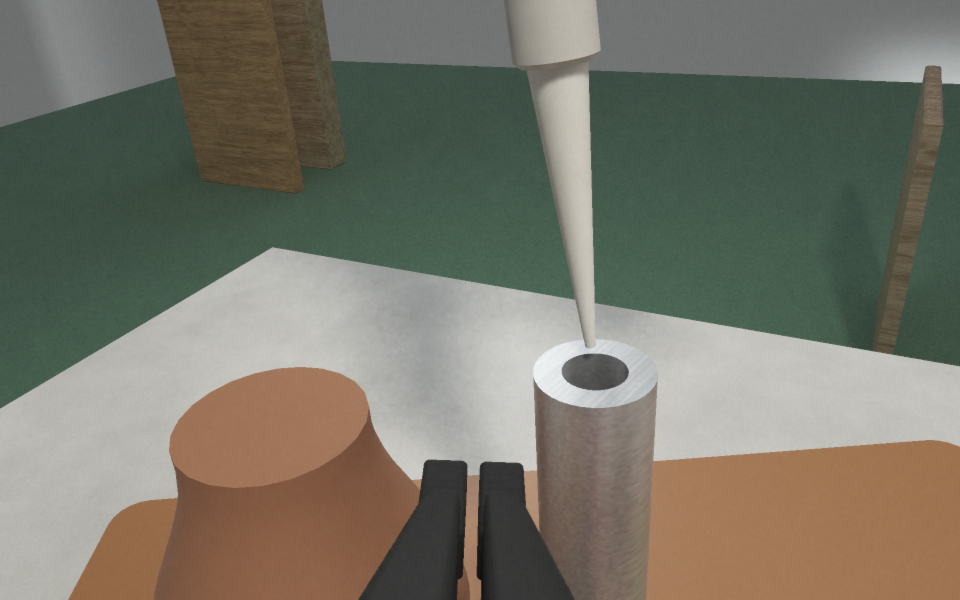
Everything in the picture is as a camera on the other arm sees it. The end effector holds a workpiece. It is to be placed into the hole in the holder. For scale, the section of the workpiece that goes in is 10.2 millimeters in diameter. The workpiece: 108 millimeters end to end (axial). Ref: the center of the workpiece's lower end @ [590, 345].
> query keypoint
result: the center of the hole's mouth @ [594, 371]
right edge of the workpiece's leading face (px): [595, 345]
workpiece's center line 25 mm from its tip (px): [575, 222]
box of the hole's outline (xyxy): [561, 353, 628, 390]
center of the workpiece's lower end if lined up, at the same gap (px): [594, 358]
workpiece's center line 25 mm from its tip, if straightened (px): [590, 224]
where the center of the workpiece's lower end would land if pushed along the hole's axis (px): [590, 358]
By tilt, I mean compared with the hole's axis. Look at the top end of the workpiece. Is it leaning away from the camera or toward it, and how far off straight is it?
Away from the camera, 3 degrees
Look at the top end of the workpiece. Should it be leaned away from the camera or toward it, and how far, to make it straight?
Toward the camera, 3 degrees
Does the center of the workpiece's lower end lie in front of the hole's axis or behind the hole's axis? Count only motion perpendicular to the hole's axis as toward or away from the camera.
behind
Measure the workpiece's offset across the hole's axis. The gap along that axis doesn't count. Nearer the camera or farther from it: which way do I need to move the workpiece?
Nearer the camera.
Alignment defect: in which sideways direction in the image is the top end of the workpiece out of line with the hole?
Left
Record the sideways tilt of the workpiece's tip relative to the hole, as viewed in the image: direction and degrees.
Right, 6°
